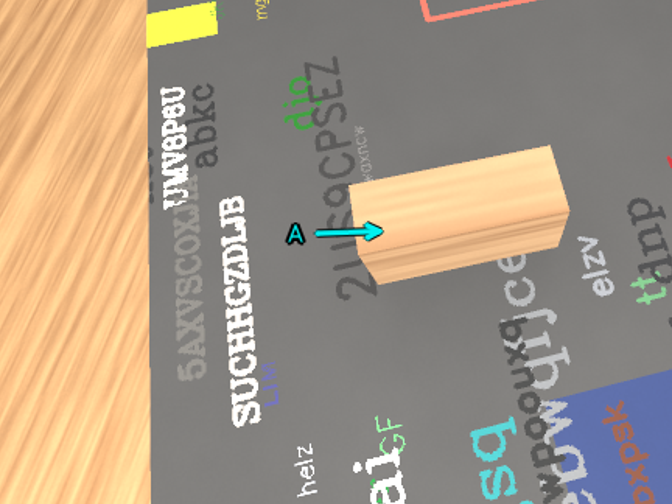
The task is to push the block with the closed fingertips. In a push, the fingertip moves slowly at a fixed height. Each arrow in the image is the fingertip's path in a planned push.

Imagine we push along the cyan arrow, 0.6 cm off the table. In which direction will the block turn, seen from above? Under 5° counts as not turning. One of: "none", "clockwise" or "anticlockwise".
none
